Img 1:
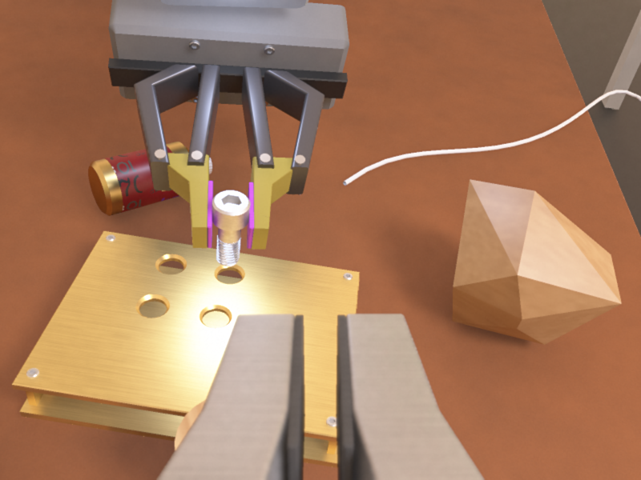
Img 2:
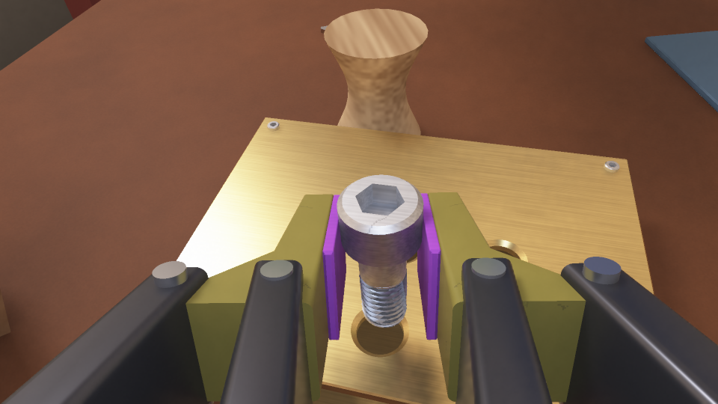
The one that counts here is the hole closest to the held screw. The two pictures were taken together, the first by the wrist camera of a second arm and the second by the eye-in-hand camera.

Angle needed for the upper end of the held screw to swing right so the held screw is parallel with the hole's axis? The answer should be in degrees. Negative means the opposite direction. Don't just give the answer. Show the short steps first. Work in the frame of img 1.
Tip at (227, 259)
30 mm back along its center line: (231, 207)
If it were straight, that would be at (229, 205)
The difference has a component of 1.5 px right
At about 2.45 px/mm, that's 1.5 / 2.45 = 0.6 mm
Its upper end leans asin(0.6 / 30) = 1° that way, so its tip points left
Answer: -1

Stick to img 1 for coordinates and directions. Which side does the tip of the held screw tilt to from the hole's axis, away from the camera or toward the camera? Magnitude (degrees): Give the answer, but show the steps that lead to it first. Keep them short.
If it were straight, the held screw would be seen about 48° from end-on
It's seen about 45° from end-on
Its upper end leans 48 - 45 = 3° toward the camera, so its tip points away from the camera
Answer: 3 deg away

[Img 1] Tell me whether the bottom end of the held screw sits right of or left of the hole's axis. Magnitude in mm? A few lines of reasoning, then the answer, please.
Tip at (227, 259), hole at (229, 273)
Gap along the axis ≈ 8.8 mm
Pushed straight in, it lands at (227, 273)
Its miss has a component of 2.5 px left
Scale that way ≈ 2.23 px/mm
Offset = 2.5 / 2.23 = 1.1 mm
Answer: 1.1 mm left
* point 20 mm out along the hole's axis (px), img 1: (231, 240)
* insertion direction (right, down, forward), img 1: [-0.12, 0.76, 0.63]
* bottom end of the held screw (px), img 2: (384, 309)
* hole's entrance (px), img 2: (379, 329)
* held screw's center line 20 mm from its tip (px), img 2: (381, 250)
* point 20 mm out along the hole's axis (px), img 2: (378, 280)
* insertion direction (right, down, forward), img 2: [0.04, 0.69, 0.72]
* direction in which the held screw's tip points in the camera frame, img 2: [0.06, 0.73, 0.68]
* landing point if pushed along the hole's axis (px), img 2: (384, 329)
